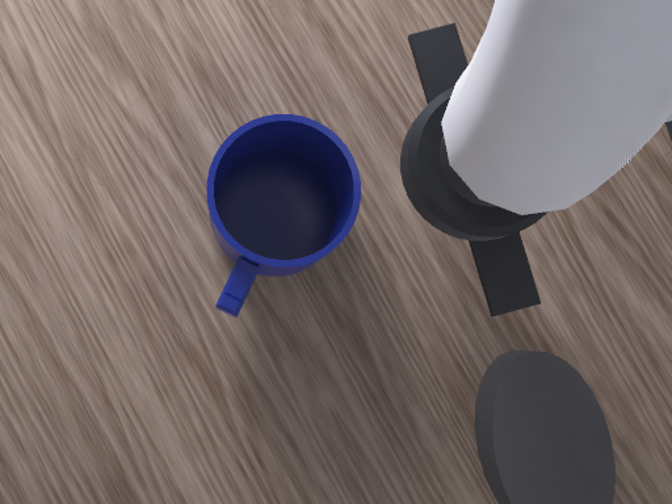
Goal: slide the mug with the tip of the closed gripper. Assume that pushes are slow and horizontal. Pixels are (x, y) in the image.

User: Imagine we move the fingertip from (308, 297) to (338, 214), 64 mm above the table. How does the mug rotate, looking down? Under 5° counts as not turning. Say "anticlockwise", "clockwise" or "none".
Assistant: anticlockwise
